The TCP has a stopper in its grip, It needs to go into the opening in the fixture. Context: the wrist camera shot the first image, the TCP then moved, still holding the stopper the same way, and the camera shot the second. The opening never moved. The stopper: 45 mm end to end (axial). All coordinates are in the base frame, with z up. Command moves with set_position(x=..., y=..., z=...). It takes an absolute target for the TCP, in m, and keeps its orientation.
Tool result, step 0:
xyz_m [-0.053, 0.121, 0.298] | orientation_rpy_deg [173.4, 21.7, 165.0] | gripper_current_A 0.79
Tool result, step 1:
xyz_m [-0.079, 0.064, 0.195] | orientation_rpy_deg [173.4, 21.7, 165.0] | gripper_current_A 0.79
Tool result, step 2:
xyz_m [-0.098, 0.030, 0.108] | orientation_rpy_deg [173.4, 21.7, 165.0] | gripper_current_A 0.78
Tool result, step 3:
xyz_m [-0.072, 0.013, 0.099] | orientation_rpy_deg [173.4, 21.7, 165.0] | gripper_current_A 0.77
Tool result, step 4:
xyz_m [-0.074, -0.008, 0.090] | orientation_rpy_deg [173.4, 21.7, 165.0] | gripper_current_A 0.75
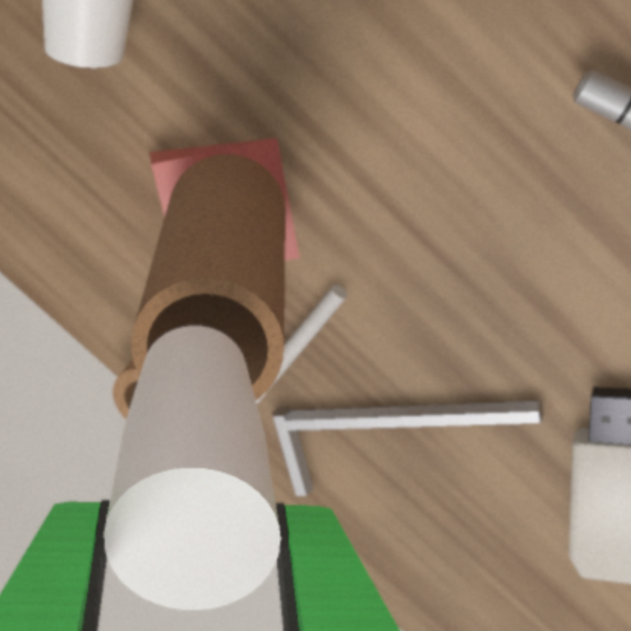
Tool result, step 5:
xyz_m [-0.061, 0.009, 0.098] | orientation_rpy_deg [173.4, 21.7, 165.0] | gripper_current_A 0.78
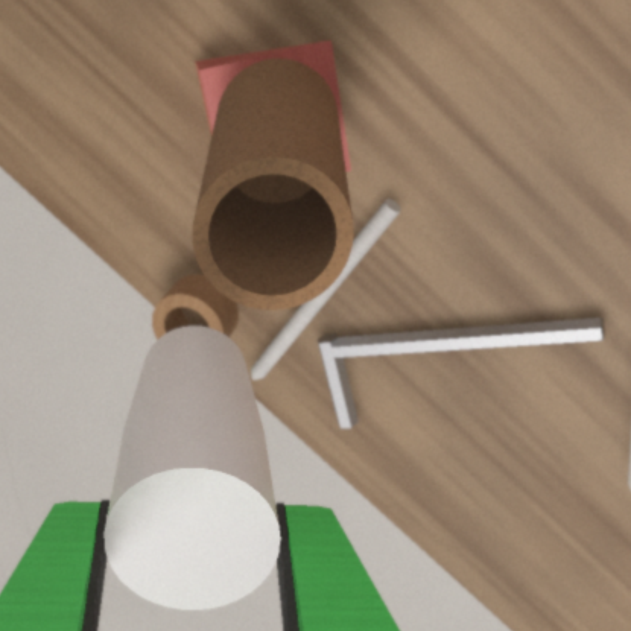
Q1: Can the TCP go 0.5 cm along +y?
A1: set_position(x=-0.061, y=0.014, z=0.098)
